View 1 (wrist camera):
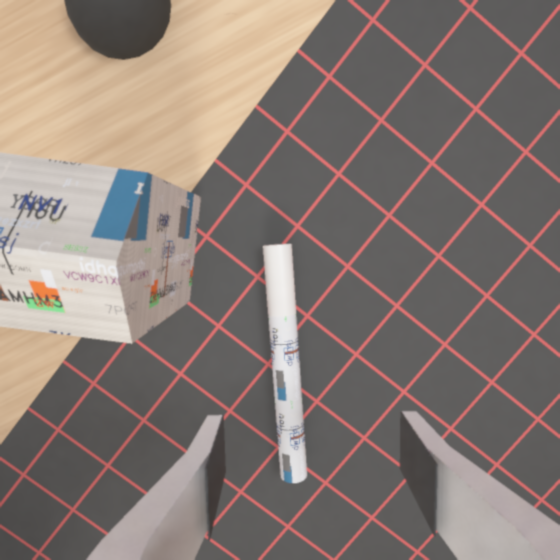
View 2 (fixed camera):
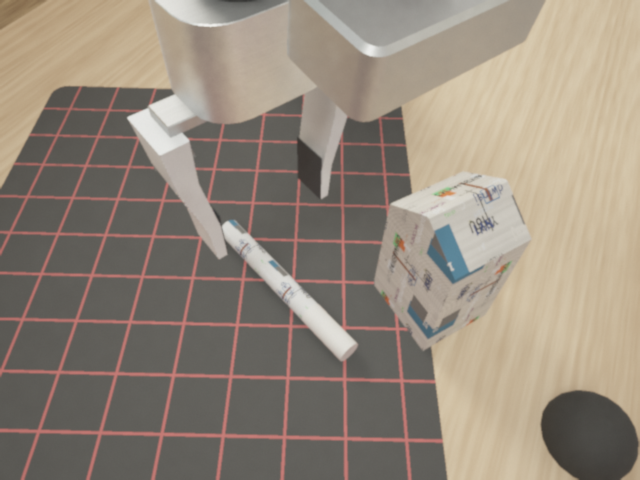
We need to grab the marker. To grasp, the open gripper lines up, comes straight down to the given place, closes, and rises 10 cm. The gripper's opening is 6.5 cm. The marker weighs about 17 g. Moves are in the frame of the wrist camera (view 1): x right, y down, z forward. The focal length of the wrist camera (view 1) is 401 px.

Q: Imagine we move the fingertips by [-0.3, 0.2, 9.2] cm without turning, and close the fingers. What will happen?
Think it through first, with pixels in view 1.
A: Open fingertips: [241, 384] and [349, 382]
Their height above the table: 0.5 cm
Way in: clear.
The fingers overlap it by 1.1 cm from their tips.
Width at the pads: 1.6 cm
Once gripped, the pads press on it head-on.
Weight: about 17 g
Center of mass: [285, 363], 1.4 cm horizontally from the middle of where it's gripped
The pads can hold that.
Answer: It's held firmly, and lifts cleanly.

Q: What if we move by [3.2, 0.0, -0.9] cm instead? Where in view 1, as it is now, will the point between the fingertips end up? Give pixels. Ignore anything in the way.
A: [406, 452]

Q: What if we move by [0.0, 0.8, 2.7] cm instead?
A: [306, 436]

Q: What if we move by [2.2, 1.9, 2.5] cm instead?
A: [358, 461]

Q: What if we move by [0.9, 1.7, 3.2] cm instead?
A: [326, 450]

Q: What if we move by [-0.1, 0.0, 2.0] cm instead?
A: [306, 423]

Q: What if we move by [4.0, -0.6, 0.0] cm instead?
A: [419, 424]

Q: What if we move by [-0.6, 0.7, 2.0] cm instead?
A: [293, 439]
